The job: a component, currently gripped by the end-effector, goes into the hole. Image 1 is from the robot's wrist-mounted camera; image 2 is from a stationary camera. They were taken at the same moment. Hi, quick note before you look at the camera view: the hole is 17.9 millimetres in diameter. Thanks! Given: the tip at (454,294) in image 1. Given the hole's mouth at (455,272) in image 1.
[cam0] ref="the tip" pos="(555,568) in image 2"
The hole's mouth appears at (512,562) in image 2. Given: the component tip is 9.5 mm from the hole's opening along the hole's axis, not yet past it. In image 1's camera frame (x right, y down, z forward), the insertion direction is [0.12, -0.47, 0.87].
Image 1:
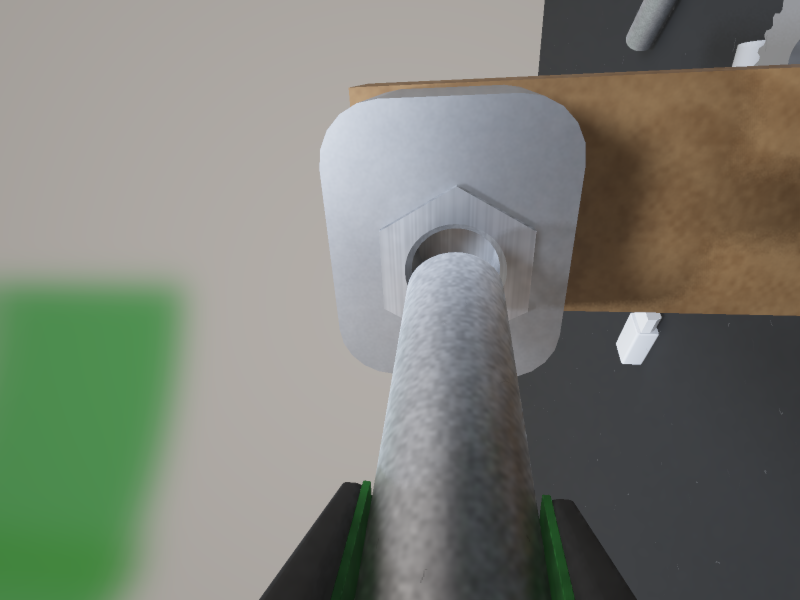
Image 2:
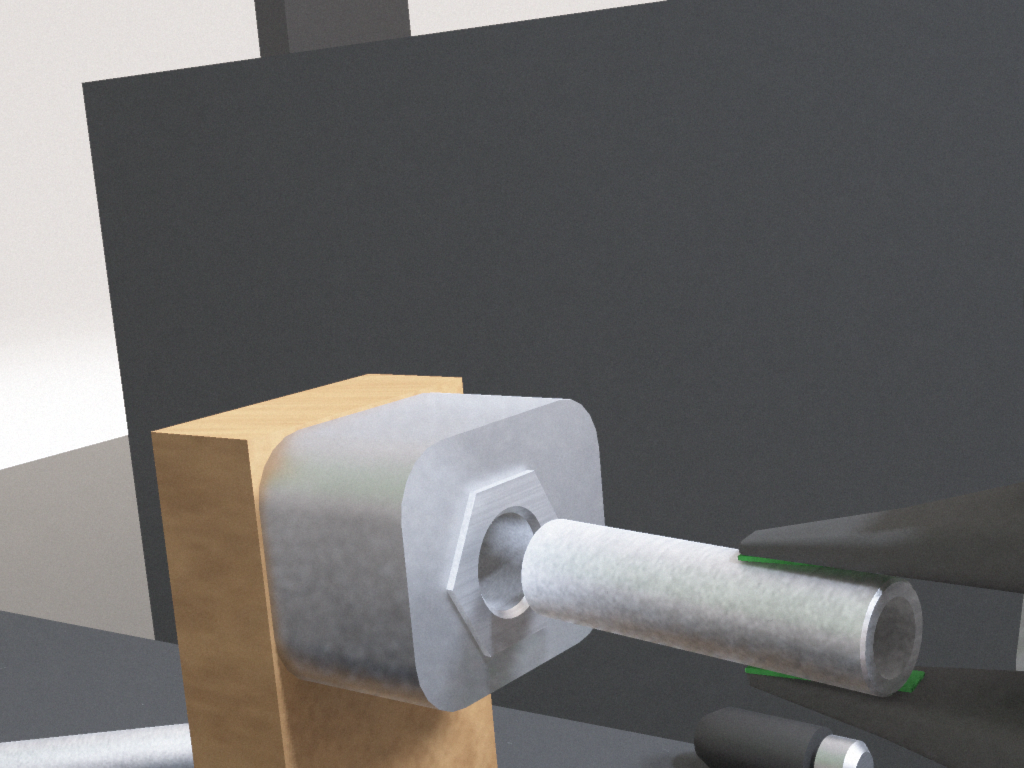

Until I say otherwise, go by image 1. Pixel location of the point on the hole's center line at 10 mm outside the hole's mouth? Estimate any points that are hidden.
(454,295)
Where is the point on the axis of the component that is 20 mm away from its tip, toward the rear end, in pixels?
(454,371)
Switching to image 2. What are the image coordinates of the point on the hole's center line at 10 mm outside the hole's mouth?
(557,568)
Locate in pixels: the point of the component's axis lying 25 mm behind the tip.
(666,591)
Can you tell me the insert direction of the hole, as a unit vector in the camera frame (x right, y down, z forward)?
[-0.80, -0.03, 0.60]
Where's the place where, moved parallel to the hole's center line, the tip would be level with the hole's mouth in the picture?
(512,562)
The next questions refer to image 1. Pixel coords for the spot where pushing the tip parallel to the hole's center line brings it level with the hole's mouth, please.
(455,272)
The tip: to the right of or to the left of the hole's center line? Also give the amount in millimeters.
0 mm
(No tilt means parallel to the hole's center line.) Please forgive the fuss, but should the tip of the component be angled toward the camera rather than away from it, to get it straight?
No
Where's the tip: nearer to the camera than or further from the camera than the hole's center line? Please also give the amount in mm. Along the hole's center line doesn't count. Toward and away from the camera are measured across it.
0 mm
